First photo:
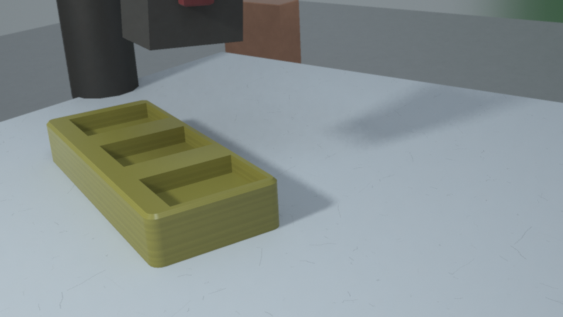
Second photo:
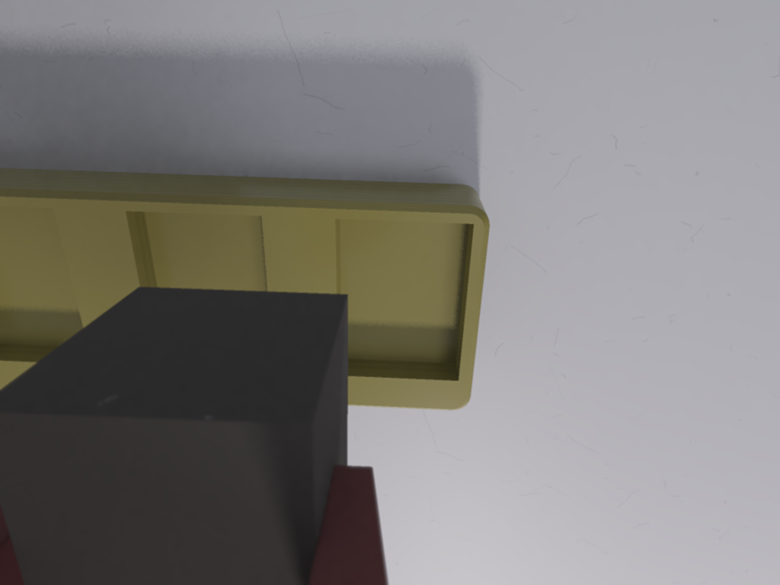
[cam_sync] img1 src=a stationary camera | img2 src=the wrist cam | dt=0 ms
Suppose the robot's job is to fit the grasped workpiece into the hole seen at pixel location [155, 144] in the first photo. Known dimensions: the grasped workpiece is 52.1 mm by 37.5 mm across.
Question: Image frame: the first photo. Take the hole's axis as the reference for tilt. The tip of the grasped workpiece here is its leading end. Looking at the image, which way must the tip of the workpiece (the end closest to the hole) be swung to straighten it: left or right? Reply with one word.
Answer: right

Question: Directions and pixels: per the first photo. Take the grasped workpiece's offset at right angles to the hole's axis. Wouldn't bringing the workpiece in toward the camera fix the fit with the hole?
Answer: No

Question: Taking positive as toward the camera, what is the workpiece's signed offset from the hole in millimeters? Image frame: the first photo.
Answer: +29.2 mm

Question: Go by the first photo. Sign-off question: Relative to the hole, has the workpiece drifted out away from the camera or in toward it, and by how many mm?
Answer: In toward the camera, 29.2 mm

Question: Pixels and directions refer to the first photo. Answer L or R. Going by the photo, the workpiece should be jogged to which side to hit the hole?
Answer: L

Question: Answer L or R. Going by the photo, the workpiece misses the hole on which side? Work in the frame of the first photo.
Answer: R
